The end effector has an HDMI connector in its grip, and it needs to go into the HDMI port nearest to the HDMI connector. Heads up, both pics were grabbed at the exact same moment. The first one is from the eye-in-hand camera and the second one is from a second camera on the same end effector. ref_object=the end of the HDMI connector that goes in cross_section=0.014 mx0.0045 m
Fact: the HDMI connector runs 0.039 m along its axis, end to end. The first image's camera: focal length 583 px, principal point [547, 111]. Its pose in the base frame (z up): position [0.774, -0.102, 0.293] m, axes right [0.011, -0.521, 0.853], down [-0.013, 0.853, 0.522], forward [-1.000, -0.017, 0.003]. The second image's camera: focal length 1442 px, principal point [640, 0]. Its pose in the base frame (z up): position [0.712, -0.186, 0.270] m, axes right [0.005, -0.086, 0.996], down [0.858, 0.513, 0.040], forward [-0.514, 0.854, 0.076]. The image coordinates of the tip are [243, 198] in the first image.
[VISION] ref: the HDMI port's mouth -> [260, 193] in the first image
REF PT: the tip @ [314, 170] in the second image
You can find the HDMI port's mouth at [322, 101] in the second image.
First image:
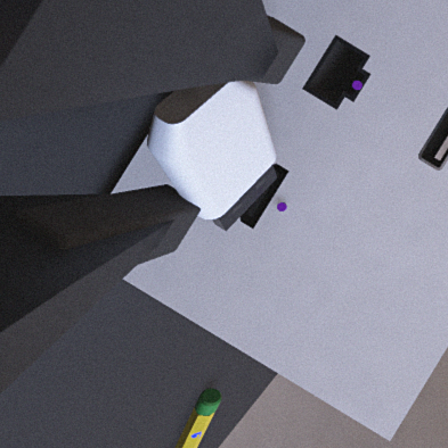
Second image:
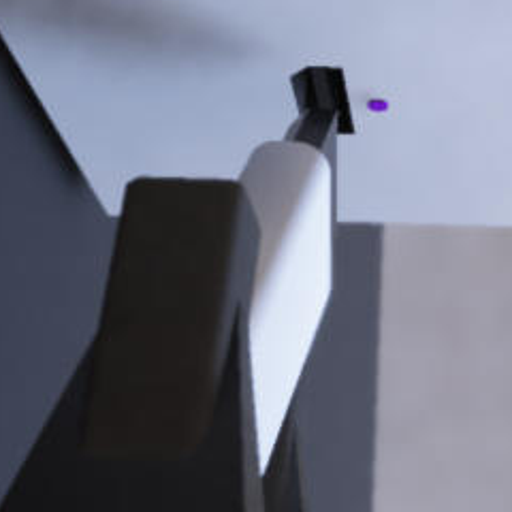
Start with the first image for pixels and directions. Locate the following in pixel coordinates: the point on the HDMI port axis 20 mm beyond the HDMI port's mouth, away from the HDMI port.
[208, 207]
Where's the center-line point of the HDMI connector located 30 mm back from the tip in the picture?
[208, 123]
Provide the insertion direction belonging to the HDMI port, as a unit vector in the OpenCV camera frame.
[-0.01, 0.01, 1.00]
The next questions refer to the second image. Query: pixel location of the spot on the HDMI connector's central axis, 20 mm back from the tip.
[259, 297]
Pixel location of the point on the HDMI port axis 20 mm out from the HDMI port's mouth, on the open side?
[298, 297]
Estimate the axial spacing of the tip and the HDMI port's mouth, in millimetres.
7.4 mm
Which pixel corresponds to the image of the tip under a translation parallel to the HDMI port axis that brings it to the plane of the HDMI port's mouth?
[322, 101]
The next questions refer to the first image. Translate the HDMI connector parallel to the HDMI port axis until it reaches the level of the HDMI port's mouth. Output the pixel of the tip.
[261, 193]
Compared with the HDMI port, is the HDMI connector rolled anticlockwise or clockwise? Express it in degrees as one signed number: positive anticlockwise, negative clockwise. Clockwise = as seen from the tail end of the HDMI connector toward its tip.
0
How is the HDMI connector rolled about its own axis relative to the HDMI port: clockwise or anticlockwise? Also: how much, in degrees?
0°
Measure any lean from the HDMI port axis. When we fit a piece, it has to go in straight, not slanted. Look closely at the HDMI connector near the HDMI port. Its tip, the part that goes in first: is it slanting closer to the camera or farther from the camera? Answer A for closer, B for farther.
B
